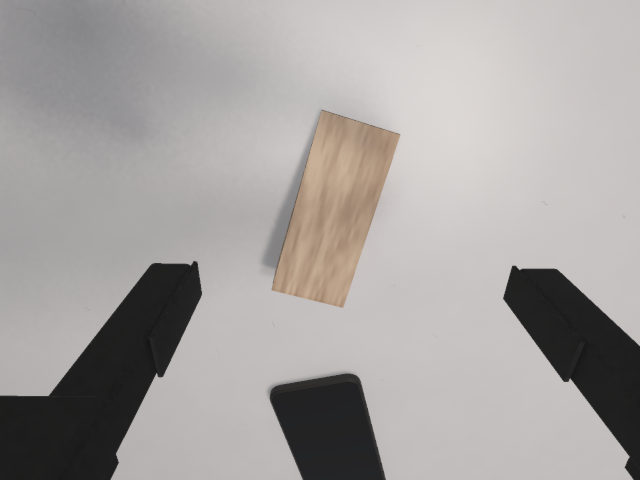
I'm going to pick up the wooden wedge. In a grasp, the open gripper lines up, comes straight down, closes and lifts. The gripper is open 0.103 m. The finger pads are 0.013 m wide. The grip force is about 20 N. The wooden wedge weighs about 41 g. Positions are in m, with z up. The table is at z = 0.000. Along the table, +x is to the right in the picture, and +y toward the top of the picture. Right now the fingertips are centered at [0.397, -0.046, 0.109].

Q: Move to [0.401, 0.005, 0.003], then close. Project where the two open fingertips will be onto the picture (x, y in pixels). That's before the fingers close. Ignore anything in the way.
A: [250, 86] and [445, 89]

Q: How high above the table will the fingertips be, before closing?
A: 0.003 m

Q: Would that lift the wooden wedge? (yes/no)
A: no
